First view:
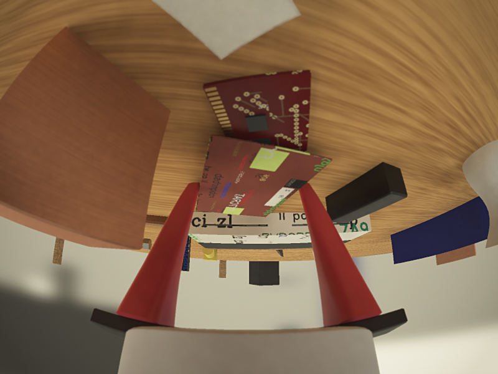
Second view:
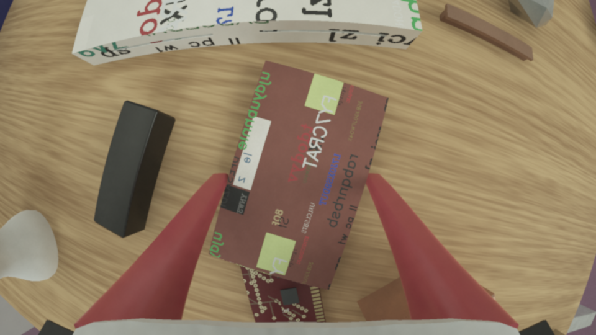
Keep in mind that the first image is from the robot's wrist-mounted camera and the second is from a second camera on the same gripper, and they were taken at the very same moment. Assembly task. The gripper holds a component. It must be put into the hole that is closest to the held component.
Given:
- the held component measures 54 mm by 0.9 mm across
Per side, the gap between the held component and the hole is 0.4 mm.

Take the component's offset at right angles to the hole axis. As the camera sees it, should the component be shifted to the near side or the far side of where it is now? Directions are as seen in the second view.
the near side
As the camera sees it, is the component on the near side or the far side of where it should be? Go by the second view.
the far side
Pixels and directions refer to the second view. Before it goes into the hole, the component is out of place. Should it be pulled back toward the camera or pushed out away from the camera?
Pulled back
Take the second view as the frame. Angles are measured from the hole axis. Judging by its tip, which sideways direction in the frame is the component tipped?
Right
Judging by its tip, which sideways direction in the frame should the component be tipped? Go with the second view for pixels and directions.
Left
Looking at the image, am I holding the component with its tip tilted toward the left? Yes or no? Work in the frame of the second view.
No
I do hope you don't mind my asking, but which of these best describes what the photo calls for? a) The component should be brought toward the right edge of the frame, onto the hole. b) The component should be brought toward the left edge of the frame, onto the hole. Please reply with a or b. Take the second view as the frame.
b
